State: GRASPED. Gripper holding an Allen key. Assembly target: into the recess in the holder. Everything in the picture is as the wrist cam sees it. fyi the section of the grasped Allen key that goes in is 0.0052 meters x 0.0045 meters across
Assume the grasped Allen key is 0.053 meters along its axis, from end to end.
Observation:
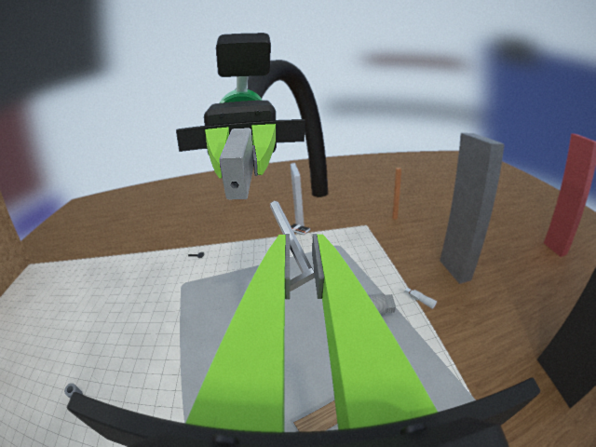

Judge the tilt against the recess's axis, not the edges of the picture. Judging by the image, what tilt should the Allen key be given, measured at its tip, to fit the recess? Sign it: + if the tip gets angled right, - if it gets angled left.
20°
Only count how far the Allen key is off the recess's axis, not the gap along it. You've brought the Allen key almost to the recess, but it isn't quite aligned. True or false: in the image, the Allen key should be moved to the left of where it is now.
True
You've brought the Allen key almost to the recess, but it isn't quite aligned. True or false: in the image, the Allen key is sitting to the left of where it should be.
False
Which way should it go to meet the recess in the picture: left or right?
Left
